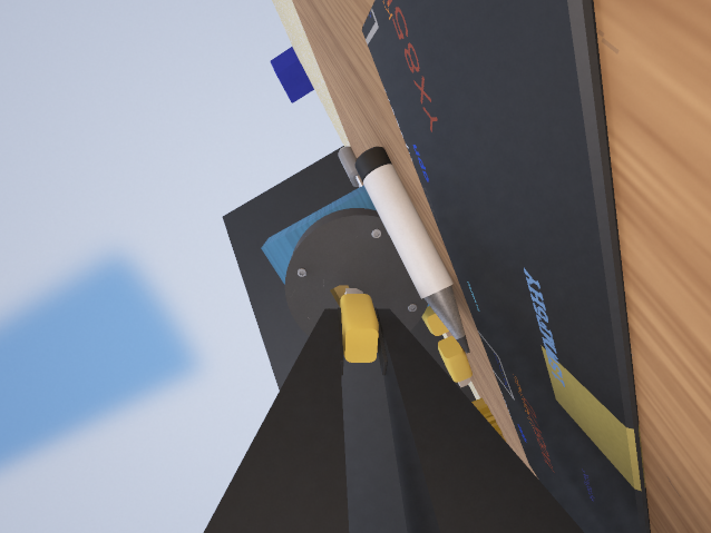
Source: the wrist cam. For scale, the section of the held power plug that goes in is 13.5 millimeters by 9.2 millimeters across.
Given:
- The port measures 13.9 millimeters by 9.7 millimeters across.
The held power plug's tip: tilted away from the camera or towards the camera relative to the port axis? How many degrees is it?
0 deg

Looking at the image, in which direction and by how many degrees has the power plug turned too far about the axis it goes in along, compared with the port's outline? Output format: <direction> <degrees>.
clockwise 29

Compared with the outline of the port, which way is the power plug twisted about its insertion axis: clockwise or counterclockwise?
It's twisted clockwise.

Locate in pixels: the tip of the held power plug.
(353, 299)

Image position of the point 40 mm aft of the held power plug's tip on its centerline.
(360, 338)

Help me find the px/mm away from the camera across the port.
1.7

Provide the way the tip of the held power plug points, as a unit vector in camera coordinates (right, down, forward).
[-0.02, -0.41, 0.91]

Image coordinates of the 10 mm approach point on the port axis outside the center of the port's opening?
(344, 304)

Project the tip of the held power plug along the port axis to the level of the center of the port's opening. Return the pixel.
(353, 297)
